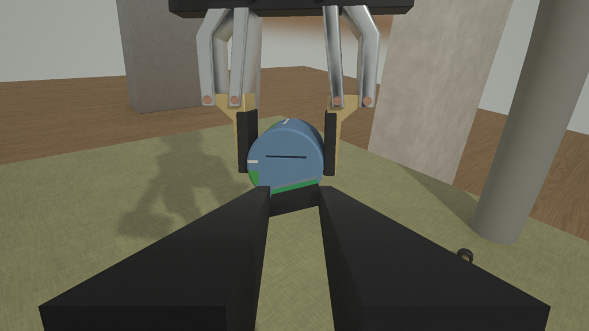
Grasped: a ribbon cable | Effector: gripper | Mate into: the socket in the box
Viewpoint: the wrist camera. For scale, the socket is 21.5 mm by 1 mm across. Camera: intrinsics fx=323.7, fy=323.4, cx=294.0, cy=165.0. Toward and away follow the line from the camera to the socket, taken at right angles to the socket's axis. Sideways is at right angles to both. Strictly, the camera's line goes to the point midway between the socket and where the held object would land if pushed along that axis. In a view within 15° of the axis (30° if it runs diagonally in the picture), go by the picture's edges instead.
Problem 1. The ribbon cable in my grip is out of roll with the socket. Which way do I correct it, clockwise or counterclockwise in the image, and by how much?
Clockwise, by 14.6°.

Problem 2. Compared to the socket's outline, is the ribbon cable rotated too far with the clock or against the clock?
against

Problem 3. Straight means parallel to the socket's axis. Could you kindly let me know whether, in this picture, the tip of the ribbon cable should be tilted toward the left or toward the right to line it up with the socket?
The tip should be tilted toward the right.

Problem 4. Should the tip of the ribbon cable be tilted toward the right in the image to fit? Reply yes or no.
yes

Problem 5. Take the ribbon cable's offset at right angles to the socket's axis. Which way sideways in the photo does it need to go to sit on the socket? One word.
left

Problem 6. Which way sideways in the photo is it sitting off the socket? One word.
right

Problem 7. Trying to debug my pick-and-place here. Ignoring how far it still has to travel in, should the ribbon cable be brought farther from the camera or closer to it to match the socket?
Closer

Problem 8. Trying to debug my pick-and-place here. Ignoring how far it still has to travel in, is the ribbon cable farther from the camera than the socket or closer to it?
Farther

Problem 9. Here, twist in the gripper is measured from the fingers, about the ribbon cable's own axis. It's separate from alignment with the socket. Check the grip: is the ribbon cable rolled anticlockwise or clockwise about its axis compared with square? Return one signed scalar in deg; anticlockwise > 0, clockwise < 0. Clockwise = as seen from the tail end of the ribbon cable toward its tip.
+14.6

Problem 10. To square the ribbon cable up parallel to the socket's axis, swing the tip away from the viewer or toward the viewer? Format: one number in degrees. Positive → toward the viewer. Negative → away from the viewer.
+2.7

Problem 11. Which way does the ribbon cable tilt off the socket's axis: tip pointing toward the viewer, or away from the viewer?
away
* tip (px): (294, 181)
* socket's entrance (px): (285, 157)
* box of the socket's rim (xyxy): [265, 155, 306, 158]
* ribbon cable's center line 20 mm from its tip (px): (294, 197)
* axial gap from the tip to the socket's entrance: 22.6 mm
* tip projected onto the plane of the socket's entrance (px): (299, 167)
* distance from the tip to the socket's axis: 9.2 mm
